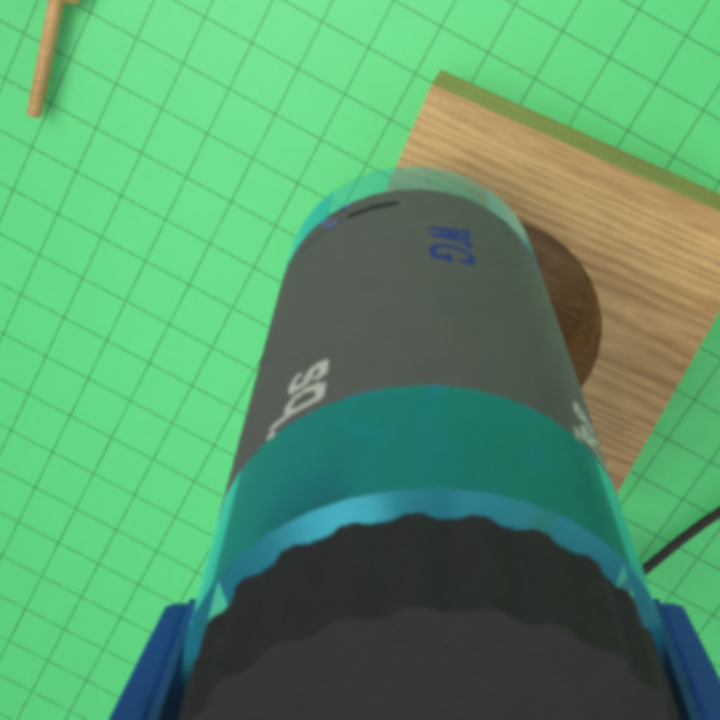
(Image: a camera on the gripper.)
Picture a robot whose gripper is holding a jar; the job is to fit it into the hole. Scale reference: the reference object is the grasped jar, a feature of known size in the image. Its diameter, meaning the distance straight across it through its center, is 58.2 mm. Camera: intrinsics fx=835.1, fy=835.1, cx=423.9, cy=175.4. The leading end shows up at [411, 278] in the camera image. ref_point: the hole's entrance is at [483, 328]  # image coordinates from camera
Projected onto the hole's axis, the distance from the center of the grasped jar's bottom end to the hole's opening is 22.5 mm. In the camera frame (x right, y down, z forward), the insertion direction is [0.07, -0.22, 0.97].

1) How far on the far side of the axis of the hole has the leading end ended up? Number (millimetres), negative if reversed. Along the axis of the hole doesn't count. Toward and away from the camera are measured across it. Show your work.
Leading end at [411, 278], hole at [483, 328]
Gap along the axis ≈ 22.5 mm
Pushed straight in, it lands at [419, 250]
Its miss has a component of 69.1 px closer to the camera
Scale that way ≈ 3.59 px/mm
Offset = 69.1 / 3.59 = 19.2 mm
So: -19.2
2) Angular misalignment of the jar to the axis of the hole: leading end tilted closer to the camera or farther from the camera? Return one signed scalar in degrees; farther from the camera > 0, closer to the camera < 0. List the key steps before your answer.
Leading end at [411, 278]
50 mm back along its center line: [416, 410]
If it were straight, that would be at [386, 373]
The difference has a component of 35.0 px farther from the camera
At about 5.14 px/mm, that's 35.0 / 5.14 = 6.8 mm
Its tail end leans asin(6.8 / 50) = 8° that way, so its leading end points closer to the camera
So: -8
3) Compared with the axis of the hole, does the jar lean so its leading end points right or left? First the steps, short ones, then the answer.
Leading end at [411, 278]
50 mm back along its center line: [416, 410]
If it were straight, that would be at [386, 373]
The difference has a component of 33.8 px right
At about 5.6 px/mm, that's 33.8 / 5.6 = 6.0 mm
Its tail end leans asin(6.0 / 50) = 7° that way, so its leading end points left
So: left
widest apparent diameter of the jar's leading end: 229 px
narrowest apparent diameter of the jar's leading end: 203 px
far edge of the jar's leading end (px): [399, 375]
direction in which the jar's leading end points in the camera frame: [-0.03, -0.36, 0.93]
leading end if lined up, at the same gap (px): [483, 364]
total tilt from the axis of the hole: 10 degrees
